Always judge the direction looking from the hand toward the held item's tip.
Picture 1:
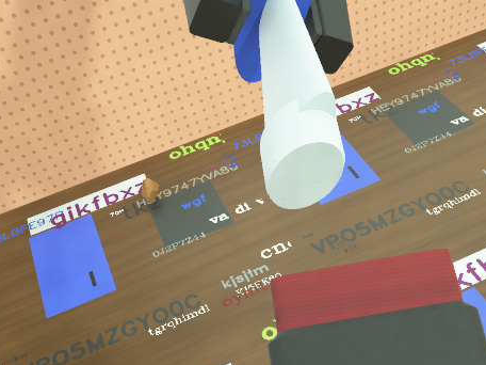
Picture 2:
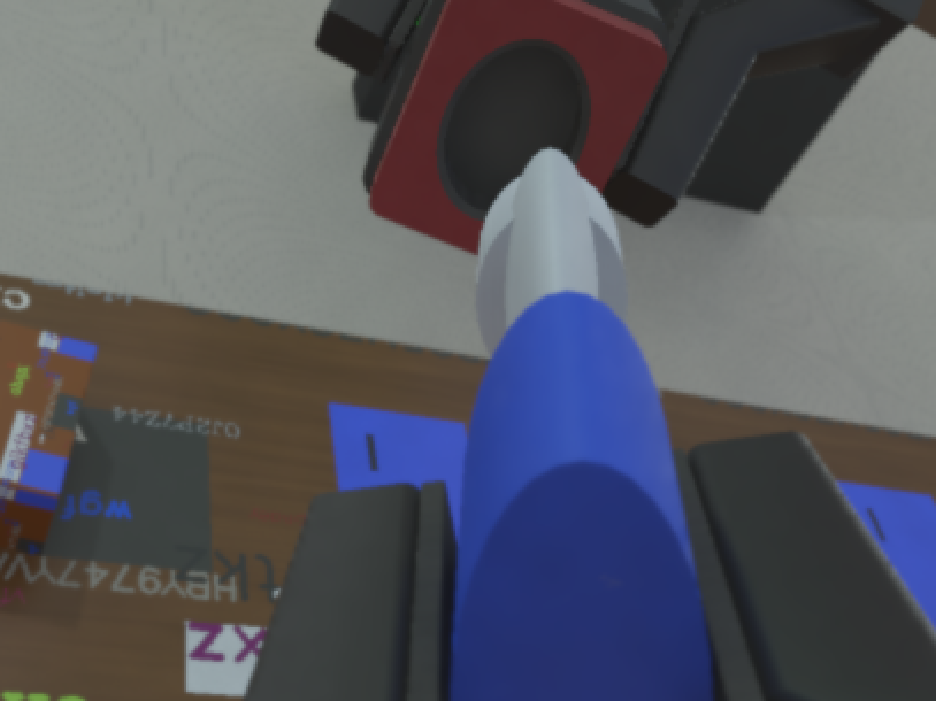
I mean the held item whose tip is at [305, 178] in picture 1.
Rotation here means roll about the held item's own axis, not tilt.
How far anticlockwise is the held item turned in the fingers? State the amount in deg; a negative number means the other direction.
-7
